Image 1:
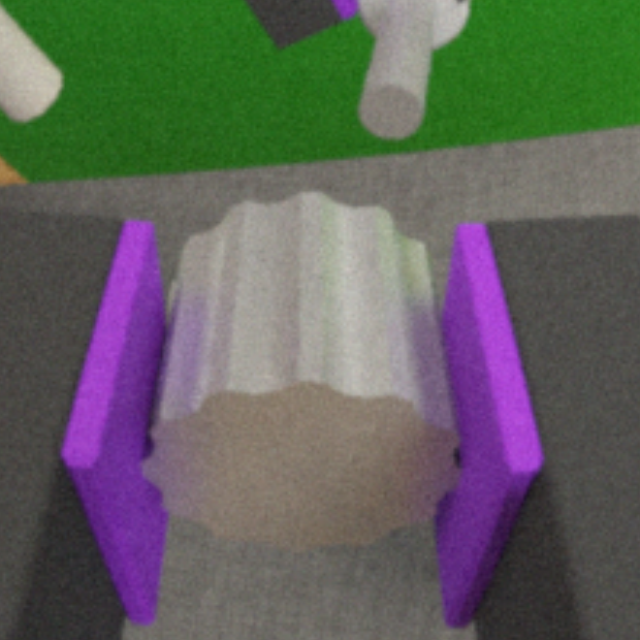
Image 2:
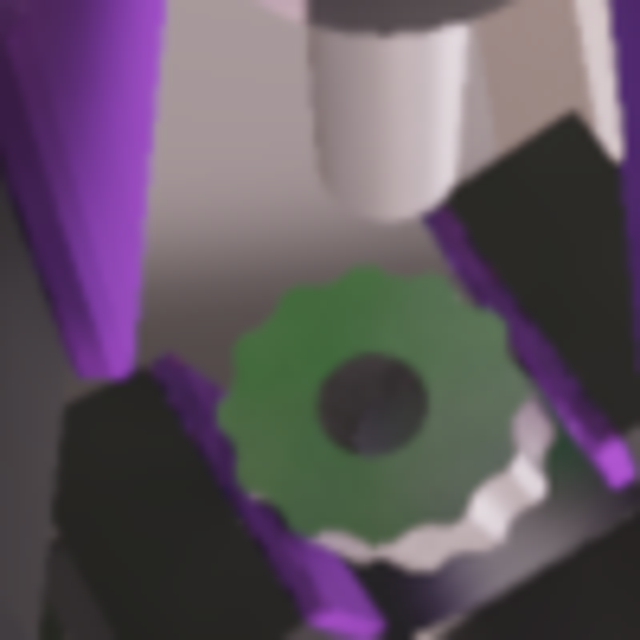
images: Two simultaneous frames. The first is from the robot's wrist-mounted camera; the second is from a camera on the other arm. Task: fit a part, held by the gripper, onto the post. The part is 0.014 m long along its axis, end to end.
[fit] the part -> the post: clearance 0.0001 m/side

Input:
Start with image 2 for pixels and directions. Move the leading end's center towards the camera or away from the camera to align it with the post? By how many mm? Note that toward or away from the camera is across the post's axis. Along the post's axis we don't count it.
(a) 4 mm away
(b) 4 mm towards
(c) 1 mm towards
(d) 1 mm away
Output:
a

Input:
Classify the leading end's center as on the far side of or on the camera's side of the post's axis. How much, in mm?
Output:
Camera's side, 4 mm

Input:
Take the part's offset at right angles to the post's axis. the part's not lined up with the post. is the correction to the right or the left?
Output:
to the right

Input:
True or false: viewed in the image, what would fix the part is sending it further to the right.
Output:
True

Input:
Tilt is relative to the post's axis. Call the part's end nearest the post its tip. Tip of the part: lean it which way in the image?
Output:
Right

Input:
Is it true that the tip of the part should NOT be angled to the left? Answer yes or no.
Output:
yes

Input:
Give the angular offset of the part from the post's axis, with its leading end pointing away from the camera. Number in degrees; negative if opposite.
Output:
-5

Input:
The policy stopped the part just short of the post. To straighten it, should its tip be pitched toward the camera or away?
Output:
Its tip should be pitched away from the camera.
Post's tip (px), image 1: [390, 112]
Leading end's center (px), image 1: [304, 295]
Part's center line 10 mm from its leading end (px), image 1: [303, 416]
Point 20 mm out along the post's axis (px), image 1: [360, 254]
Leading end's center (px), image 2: [371, 404]
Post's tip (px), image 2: [386, 158]
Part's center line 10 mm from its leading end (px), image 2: [402, 431]
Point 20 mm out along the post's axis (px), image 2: [386, 301]
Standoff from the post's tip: 28 mm
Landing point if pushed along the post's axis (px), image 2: [367, 236]
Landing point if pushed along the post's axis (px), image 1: [364, 83]

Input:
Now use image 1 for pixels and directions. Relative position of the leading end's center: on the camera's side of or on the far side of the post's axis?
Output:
Camera's side

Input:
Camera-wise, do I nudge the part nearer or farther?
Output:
farther

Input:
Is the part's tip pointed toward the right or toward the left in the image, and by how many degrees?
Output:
Toward the left, 11°

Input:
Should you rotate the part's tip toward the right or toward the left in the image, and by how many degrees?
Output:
Toward the right, 11°
